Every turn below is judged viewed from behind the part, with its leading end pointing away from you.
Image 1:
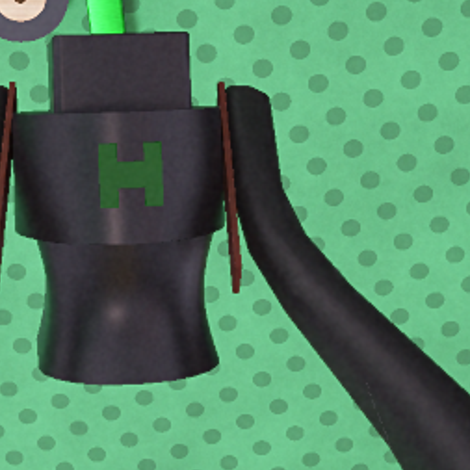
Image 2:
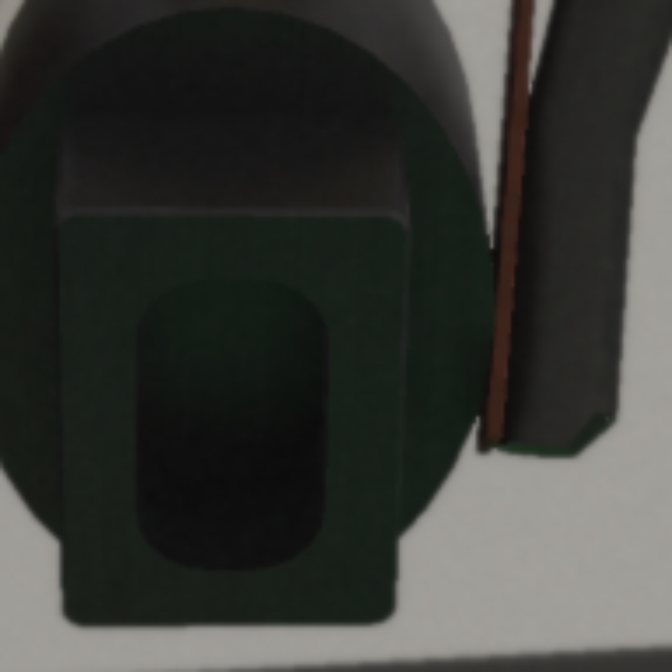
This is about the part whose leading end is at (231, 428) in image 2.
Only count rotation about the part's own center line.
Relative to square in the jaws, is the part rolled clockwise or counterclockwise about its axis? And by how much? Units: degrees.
clockwise, 5°

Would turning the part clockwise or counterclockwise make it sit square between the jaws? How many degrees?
counterclockwise, 5°
